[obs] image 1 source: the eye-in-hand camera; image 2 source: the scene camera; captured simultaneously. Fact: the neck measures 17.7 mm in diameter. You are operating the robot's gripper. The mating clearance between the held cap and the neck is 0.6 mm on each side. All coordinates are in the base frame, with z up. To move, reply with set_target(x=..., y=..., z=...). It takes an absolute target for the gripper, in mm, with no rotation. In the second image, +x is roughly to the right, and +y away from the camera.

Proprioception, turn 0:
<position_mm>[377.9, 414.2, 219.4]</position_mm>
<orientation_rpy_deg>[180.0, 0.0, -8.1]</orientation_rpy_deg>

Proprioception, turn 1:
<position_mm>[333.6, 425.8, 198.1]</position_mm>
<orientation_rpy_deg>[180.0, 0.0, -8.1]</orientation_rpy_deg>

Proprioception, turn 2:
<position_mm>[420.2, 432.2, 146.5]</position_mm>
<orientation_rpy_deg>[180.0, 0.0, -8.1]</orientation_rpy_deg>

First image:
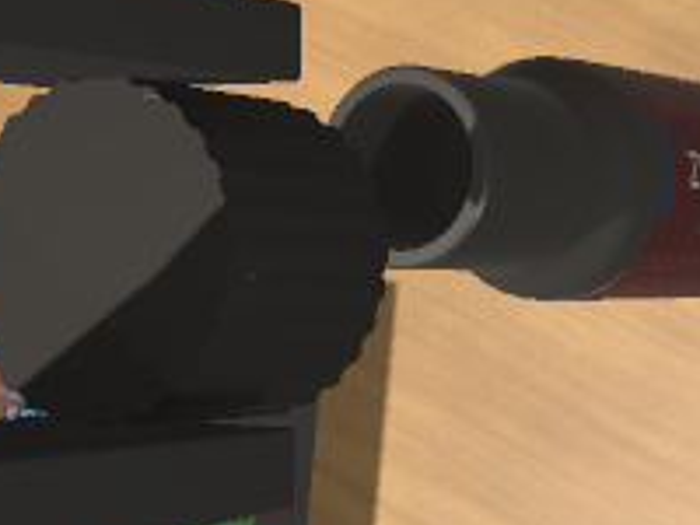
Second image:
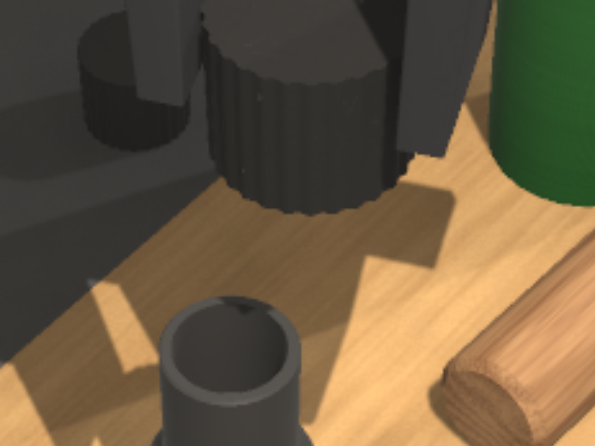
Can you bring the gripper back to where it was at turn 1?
set_target(x=333.6, y=425.8, z=198.1)
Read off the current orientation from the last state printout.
[180.0, 0.0, -8.1]
